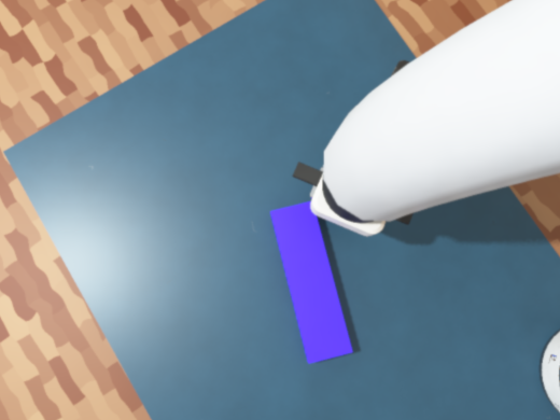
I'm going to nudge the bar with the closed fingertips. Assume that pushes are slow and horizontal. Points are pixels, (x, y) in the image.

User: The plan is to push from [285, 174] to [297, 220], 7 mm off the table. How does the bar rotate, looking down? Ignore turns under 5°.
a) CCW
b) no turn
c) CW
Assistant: b
